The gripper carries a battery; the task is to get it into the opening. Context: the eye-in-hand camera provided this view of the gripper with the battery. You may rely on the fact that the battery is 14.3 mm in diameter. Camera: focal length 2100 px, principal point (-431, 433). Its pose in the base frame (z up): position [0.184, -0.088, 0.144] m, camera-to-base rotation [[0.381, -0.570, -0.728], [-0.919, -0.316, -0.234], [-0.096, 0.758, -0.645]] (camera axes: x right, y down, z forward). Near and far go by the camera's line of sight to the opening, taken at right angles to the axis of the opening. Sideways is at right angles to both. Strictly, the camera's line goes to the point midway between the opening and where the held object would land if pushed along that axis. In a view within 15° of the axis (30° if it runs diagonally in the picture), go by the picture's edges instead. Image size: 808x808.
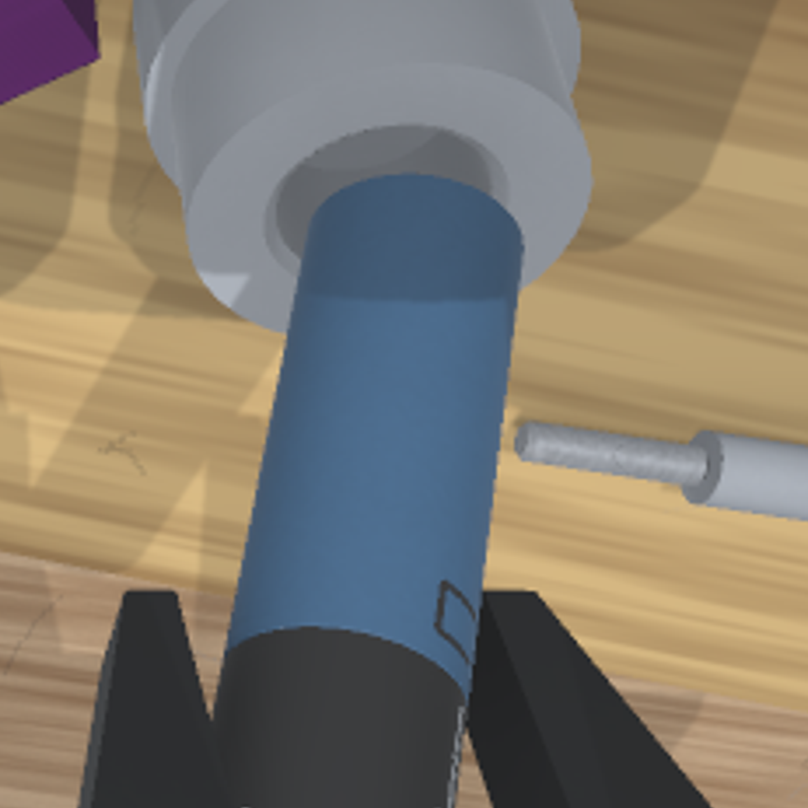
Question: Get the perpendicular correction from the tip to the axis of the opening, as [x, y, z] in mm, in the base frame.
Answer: [-3.1, -1.1, 0.0]

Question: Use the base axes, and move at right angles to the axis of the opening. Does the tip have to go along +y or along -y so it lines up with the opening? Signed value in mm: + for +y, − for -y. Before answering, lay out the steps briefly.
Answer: Move right ≈ -1.5 mm, along [0.74, -0.68, 0.00]
Move farther from the camera ≈ 2.9 mm, along [-0.68, -0.74, 0.00]
y: -1.5 × -0.68 + 2.9 × -0.74 = -1.1 mm
Answer: -1.1

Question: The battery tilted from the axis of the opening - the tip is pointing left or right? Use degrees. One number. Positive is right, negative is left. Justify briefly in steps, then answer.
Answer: Tip at (413, 240)
30 mm back along its center line: (357, 591)
If it were straight, that would be at (493, 582)
The difference has a component of 135.3 px left
At about 17.22 px/mm, that's 135.3 / 17.22 = 7.9 mm
Its tail end leans asin(7.9 / 30) = 15° that way, so its tip points right
Answer: 15

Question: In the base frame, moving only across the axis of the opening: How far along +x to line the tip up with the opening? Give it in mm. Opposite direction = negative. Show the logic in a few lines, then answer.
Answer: Move right ≈ -1.5 mm, along [0.74, -0.68, 0.00]
Move farther from the camera ≈ 2.9 mm, along [-0.68, -0.74, 0.00]
x: -1.5 × 0.74 + 2.9 × -0.68 = -3.1 mm
Answer: -3.1

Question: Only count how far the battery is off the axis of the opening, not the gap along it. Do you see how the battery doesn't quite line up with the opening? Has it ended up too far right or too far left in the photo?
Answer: It's ended up too far right.

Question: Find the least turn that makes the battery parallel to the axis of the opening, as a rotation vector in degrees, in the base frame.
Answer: [10, 11, 0]

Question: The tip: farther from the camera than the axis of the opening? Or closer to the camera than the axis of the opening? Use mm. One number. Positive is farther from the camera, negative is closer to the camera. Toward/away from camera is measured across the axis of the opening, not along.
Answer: -2.9
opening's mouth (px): (384, 212)
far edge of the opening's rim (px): (400, 280)
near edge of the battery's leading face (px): (398, 169)
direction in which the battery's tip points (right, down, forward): [0.33, -0.79, 0.52]

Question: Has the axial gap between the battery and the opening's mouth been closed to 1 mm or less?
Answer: no
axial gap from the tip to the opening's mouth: 6.3 mm
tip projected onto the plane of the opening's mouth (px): (399, 179)
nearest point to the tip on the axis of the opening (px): (398, 273)
